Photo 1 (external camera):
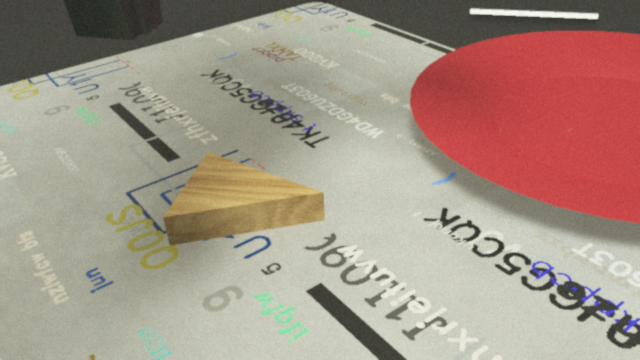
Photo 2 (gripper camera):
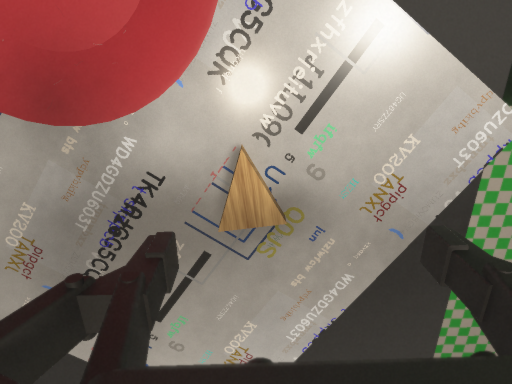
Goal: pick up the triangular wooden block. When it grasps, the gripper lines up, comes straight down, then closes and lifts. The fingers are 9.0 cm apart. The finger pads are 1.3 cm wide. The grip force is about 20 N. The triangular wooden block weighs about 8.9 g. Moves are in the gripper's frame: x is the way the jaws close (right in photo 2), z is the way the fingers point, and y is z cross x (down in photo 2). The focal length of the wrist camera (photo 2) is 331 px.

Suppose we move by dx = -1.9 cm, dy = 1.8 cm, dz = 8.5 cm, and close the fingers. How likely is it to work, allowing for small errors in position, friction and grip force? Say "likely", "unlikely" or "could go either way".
could go either way
